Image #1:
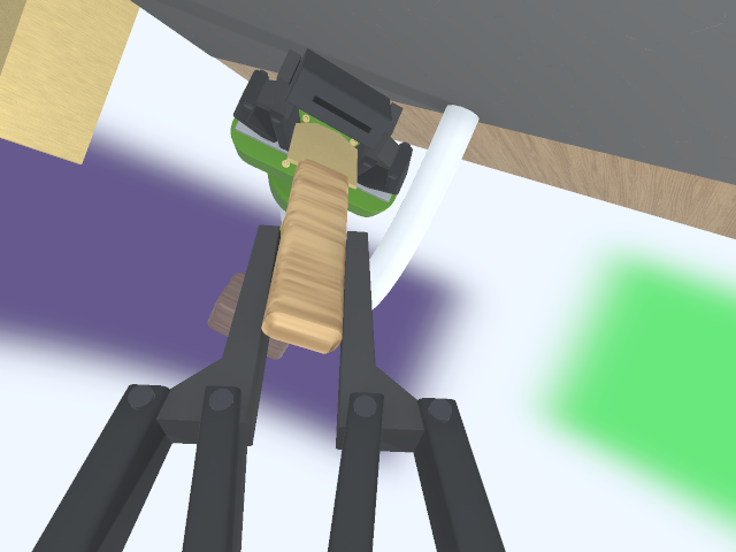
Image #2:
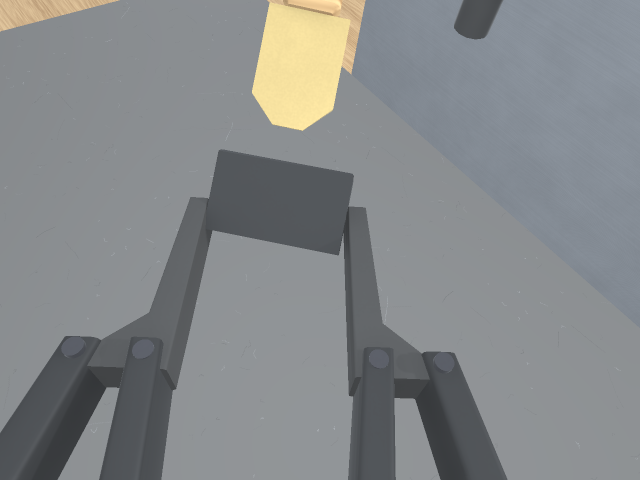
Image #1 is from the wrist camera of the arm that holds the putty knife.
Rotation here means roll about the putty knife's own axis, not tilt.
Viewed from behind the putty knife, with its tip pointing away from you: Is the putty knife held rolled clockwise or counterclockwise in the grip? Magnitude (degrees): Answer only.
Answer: clockwise, 21°

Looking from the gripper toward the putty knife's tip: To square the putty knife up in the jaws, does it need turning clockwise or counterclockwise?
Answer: counterclockwise

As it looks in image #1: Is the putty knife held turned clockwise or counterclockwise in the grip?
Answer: clockwise
